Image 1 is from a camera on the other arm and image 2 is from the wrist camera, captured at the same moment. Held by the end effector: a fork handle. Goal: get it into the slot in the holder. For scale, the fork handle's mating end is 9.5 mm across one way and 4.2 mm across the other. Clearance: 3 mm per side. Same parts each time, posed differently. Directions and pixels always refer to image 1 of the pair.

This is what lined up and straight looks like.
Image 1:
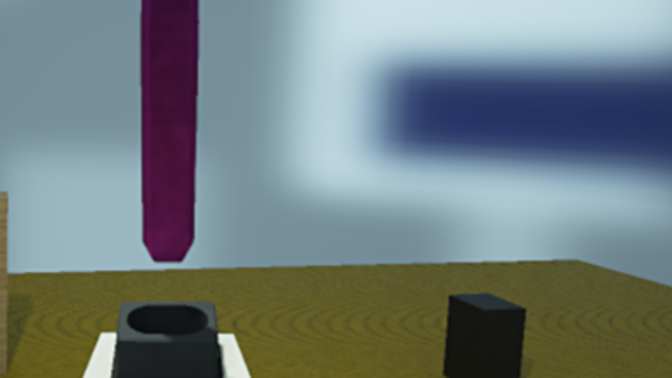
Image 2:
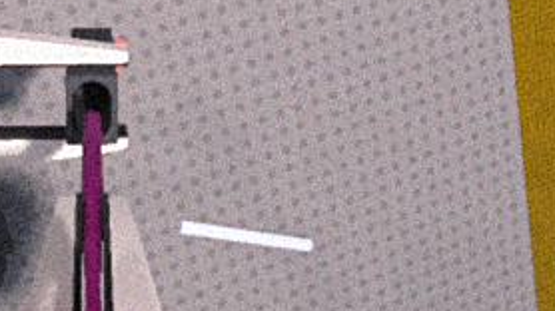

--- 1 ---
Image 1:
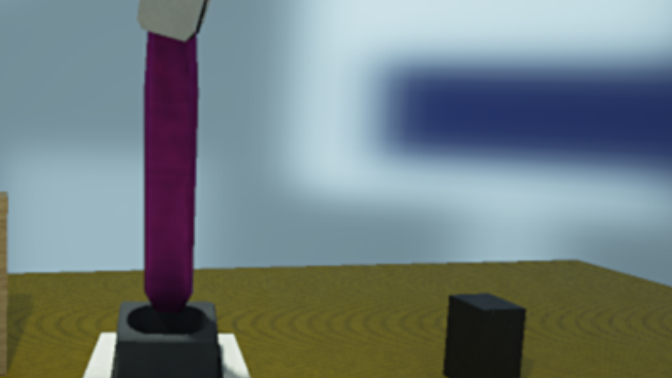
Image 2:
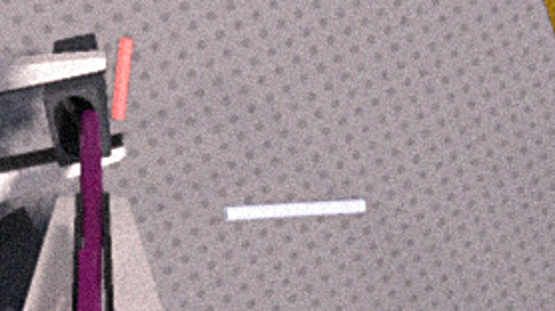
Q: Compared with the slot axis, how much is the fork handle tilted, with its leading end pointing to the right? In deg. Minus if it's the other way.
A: 0

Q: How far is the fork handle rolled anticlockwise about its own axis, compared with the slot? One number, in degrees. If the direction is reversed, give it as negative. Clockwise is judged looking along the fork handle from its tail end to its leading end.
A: -6

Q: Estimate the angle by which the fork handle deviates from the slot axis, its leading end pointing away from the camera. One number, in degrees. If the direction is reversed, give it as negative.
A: 0

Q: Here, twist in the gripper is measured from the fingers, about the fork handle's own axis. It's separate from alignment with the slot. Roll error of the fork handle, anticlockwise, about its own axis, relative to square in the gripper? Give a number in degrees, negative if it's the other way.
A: 6

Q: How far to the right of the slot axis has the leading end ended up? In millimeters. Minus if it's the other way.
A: 0
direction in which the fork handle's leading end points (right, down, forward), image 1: [-0.01, 0.93, 0.36]
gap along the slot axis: 0 mm

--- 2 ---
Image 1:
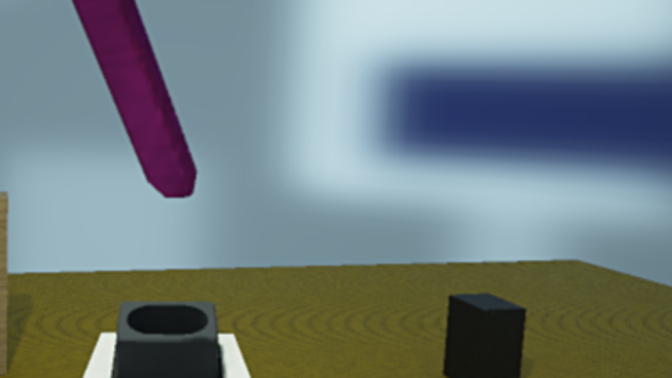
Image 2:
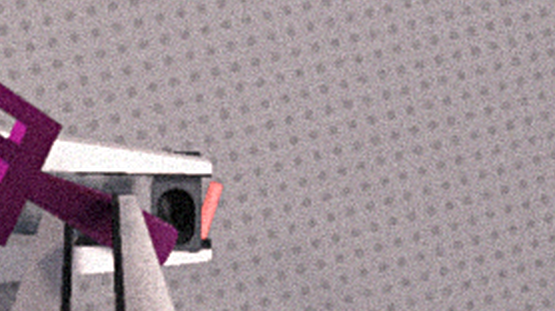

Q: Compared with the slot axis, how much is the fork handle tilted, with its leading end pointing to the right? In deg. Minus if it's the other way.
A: 19

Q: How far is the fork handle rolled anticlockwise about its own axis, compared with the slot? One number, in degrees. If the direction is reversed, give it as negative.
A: -22

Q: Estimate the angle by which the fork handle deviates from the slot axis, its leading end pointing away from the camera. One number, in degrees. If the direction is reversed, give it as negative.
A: 12

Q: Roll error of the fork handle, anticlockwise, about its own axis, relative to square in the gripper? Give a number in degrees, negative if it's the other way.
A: -27

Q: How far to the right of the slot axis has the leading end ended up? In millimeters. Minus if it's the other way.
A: 2
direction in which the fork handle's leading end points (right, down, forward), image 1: [0.31, 0.79, 0.52]
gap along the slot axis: 26 mm
